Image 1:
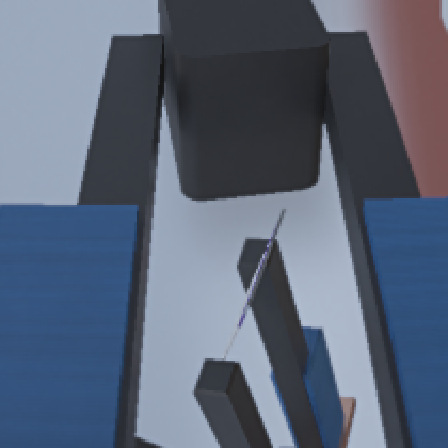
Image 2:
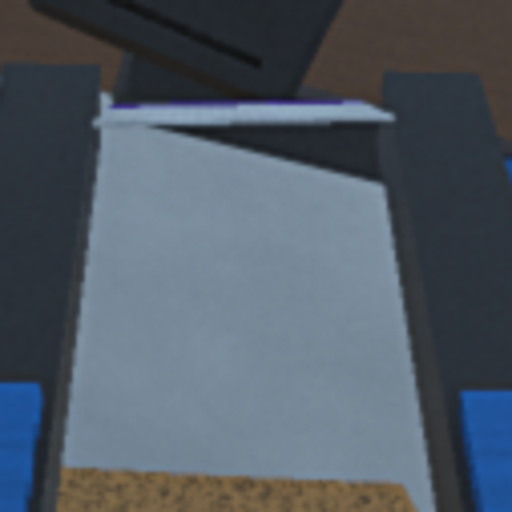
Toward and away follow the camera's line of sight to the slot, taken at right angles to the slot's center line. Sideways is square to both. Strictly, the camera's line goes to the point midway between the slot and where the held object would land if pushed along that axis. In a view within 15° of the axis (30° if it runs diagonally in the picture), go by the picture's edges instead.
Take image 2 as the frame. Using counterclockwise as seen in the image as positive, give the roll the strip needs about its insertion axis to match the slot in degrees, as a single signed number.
-26

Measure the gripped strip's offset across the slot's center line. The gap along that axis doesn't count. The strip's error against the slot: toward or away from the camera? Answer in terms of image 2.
Away

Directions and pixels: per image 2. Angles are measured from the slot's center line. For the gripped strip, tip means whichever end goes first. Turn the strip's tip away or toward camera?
toward

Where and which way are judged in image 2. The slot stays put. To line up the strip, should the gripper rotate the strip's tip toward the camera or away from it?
Rotate the tip 16° toward the camera.

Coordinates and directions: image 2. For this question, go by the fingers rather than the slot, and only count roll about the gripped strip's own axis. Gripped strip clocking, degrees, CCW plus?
+2°

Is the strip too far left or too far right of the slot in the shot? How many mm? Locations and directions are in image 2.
Right, 4.4 mm
